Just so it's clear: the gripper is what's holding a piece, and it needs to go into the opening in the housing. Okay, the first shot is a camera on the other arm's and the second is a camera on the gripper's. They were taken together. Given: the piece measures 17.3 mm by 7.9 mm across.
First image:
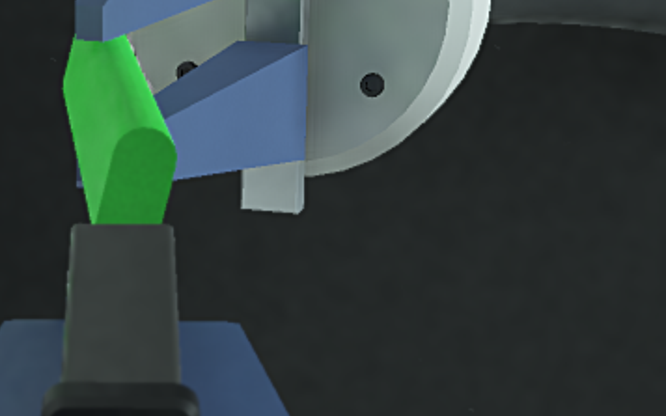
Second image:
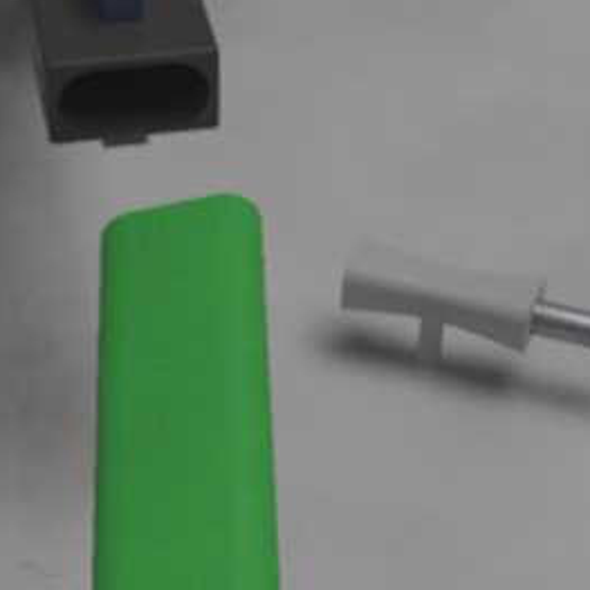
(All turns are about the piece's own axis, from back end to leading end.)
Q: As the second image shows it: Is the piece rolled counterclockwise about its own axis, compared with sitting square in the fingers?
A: Yes
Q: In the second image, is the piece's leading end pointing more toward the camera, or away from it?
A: Away
